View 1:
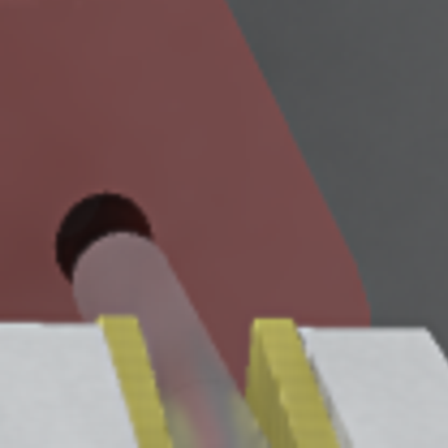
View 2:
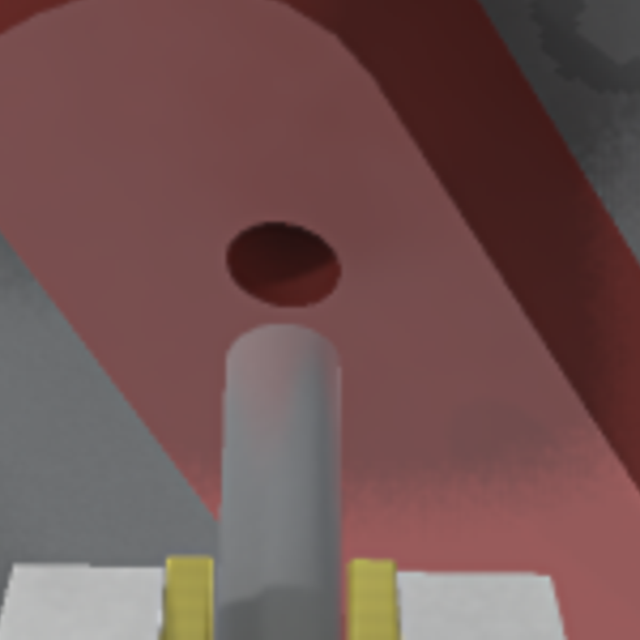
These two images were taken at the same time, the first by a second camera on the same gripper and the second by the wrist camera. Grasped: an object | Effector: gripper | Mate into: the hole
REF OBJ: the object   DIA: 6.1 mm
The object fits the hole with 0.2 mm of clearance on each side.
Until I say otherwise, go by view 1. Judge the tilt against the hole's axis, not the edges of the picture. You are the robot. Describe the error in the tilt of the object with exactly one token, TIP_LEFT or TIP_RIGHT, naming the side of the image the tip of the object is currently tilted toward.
TIP_RIGHT
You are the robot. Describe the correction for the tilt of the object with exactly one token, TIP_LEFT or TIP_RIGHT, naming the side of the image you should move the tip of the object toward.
TIP_LEFT
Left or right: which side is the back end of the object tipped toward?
Left
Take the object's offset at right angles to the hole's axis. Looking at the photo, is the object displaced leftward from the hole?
Yes
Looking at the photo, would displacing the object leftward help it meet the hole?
No
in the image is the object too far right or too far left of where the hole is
too far left
